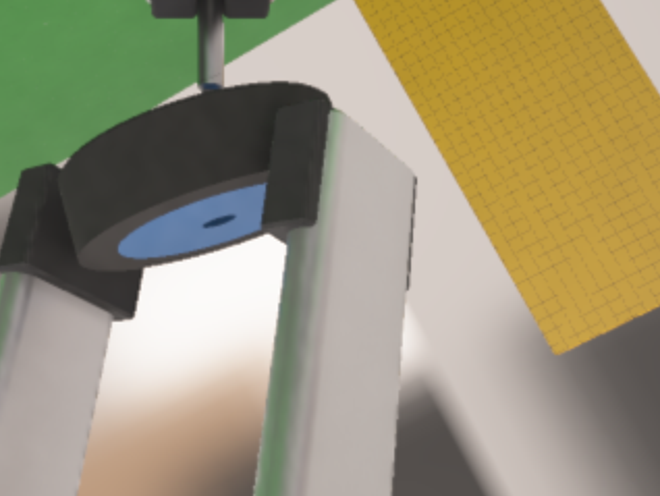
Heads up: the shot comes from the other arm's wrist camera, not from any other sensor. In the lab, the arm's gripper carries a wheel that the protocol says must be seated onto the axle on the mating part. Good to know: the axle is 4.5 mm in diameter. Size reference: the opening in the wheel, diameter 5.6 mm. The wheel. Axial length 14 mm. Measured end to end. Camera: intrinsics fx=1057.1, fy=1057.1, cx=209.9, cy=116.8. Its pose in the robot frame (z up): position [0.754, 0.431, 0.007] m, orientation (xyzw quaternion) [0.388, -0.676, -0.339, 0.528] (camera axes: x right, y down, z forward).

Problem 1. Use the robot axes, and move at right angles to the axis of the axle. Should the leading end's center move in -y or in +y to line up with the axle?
-y
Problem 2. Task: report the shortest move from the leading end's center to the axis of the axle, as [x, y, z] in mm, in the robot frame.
[-3.2, -1.7, 1.3]
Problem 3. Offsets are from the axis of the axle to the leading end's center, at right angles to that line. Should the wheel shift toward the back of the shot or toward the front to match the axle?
Toward the back
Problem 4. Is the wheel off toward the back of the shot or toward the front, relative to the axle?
Toward the front
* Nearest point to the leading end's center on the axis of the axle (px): (210, 147)
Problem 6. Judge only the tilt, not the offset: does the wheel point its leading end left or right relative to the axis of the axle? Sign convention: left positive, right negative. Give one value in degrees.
+17
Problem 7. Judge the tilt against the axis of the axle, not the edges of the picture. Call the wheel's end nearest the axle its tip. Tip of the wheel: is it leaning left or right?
Left.
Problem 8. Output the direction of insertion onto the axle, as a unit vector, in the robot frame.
[-0.13, -0.43, -0.89]
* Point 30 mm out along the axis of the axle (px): (210, 273)
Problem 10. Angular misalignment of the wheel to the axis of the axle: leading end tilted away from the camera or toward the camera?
Away
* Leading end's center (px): (194, 142)
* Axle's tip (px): (210, 91)
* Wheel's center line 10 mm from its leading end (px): (212, 200)
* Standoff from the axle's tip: 10 mm
